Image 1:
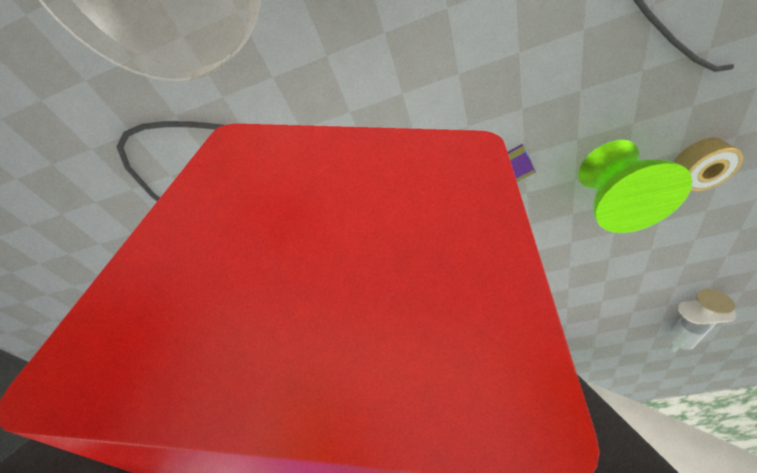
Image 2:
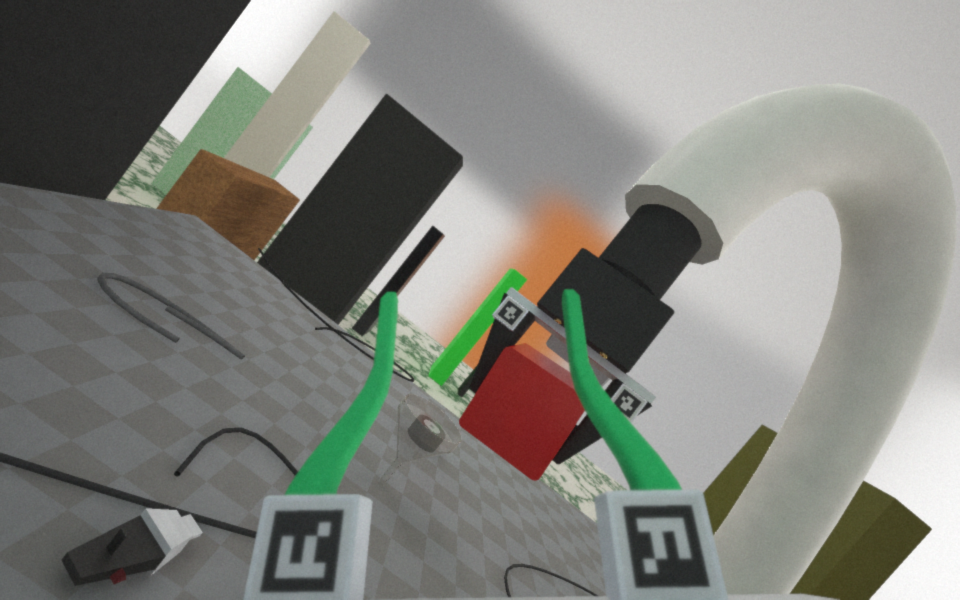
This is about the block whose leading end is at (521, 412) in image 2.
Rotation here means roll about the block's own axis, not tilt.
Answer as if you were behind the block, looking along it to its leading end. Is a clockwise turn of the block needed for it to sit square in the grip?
No
